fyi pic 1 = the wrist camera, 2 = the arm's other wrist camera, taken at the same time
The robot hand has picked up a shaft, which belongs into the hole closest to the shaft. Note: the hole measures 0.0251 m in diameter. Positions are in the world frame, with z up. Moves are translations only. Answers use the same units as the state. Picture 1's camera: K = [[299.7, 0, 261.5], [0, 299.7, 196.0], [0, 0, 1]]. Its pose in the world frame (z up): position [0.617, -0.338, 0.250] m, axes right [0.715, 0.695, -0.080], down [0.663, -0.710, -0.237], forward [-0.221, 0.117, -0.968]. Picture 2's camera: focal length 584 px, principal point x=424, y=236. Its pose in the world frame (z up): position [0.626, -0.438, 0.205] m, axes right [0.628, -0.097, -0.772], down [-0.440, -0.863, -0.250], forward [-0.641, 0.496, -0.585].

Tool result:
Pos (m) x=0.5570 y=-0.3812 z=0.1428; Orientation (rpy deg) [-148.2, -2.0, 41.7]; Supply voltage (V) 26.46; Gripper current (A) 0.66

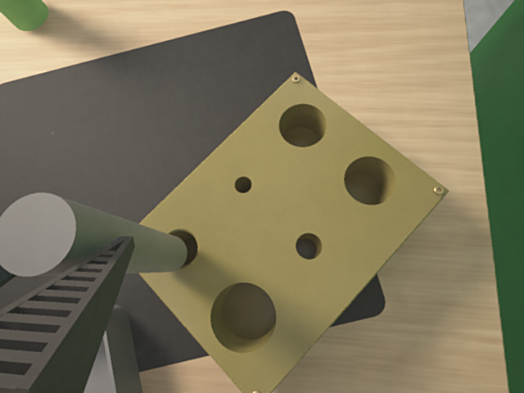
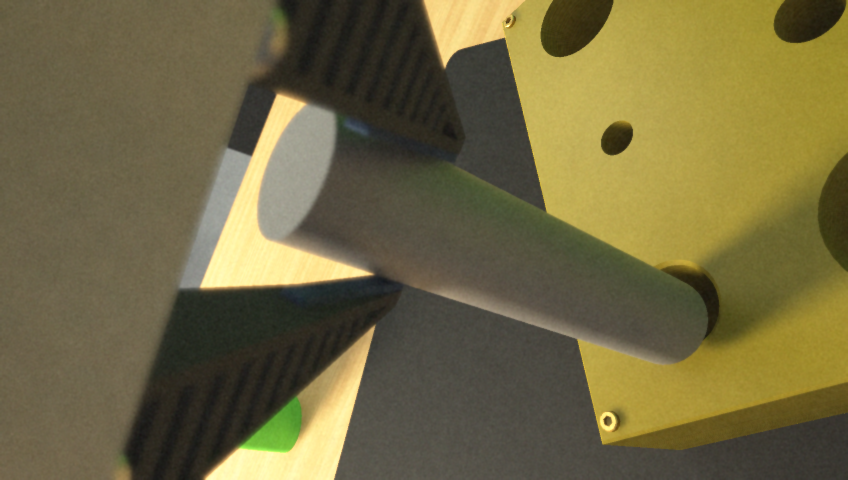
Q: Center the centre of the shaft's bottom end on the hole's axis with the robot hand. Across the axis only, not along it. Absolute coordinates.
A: x=0.5575 y=-0.3755 z=0.1428
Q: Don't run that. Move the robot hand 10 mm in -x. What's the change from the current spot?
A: x=-0.0100 y=0.0000 z=0.0000
